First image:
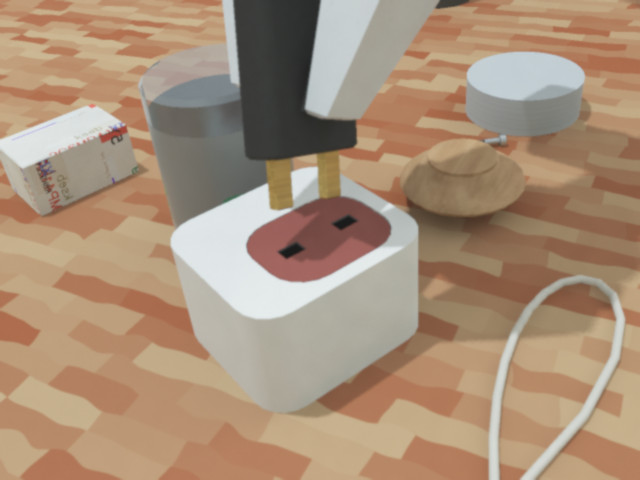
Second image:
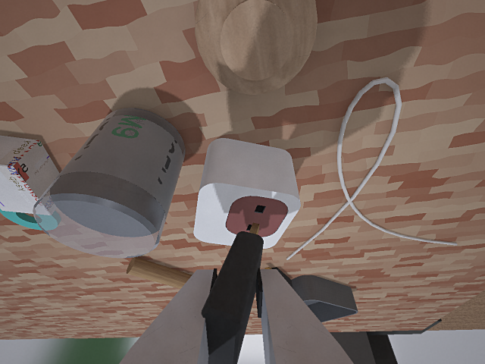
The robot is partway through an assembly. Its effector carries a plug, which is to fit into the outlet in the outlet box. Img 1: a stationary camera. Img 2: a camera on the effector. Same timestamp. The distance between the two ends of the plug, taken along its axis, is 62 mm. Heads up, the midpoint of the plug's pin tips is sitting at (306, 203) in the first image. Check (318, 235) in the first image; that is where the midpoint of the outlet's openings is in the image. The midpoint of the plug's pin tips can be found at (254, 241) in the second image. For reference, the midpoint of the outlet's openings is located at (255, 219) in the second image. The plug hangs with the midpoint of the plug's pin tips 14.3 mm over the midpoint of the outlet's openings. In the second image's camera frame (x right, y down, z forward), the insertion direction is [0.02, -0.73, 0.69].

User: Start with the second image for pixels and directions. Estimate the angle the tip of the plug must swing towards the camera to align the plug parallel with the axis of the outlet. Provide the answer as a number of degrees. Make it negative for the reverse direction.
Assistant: 20.7
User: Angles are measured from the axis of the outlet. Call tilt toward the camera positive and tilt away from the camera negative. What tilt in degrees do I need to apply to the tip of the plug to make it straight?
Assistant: +20.7°
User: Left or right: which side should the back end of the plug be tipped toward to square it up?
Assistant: Right
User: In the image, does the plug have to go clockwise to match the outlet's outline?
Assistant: Yes.
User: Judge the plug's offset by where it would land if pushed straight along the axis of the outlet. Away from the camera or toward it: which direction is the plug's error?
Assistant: Away from the camera.
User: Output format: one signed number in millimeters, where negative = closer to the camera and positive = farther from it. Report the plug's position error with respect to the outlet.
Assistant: 2.8
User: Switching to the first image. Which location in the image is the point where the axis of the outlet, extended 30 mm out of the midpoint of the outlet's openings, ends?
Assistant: (310, 156)
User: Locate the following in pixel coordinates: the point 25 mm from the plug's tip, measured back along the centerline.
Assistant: (301, 122)
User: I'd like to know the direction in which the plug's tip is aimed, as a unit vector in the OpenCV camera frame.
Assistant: [0.06, 0.97, 0.22]
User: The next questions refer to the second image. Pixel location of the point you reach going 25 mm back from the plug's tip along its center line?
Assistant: (243, 271)
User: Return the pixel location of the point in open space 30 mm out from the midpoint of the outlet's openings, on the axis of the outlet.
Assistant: (256, 263)
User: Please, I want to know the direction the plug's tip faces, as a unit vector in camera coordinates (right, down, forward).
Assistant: [0.27, -0.43, 0.86]
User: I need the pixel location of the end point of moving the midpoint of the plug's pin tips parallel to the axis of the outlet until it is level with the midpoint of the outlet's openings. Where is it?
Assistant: (254, 221)
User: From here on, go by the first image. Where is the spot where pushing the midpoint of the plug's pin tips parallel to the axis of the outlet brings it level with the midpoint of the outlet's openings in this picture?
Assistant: (311, 239)
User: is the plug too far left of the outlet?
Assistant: yes
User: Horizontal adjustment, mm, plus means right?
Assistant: 2.6 mm
